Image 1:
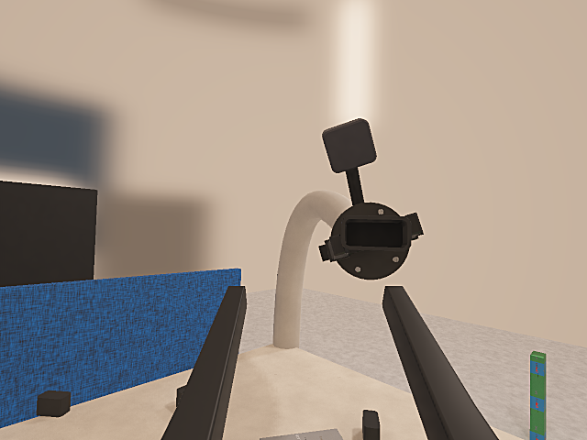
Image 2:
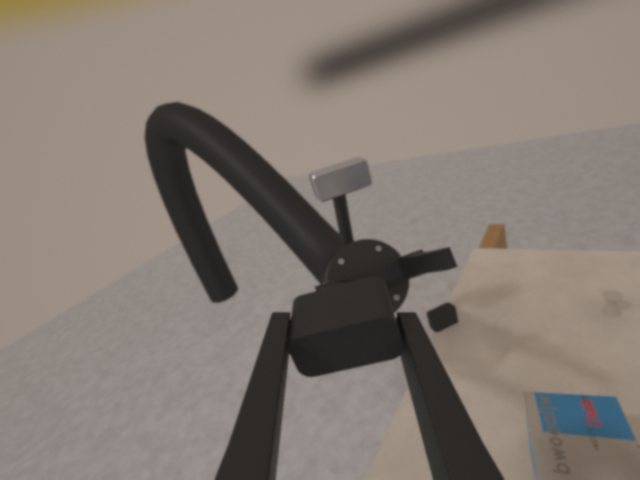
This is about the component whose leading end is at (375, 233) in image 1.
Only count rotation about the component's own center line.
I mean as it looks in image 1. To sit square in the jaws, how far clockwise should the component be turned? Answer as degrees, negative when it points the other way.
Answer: -18
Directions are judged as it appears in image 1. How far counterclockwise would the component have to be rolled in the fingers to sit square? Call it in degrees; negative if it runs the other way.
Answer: 18
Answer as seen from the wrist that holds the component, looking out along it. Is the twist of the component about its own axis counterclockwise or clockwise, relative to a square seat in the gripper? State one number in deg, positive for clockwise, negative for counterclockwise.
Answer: -18
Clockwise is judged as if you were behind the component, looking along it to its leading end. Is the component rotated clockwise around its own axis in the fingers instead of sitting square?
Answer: no
